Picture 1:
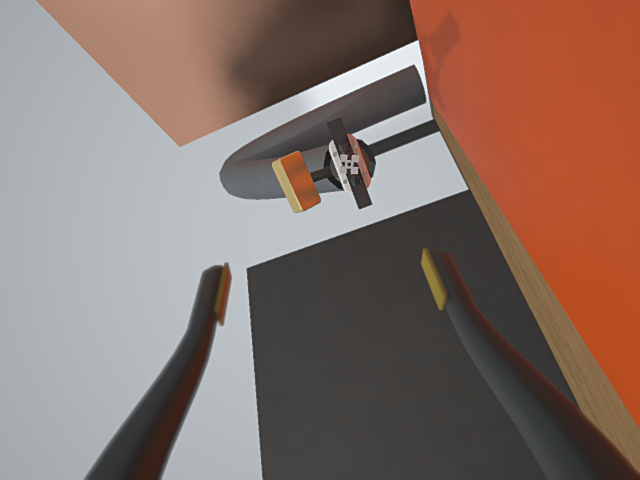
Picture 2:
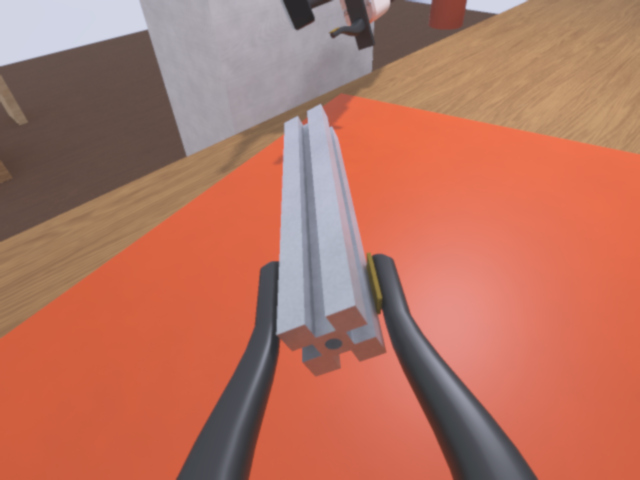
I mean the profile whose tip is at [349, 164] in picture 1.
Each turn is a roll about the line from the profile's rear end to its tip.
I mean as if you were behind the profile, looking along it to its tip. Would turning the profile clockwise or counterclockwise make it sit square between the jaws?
clockwise
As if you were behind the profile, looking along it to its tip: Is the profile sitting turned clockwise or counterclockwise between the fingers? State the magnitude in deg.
counterclockwise, 24°
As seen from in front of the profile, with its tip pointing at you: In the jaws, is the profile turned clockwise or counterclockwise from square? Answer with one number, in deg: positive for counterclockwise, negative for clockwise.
-24
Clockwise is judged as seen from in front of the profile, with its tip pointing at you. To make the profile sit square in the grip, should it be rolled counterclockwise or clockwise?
counterclockwise
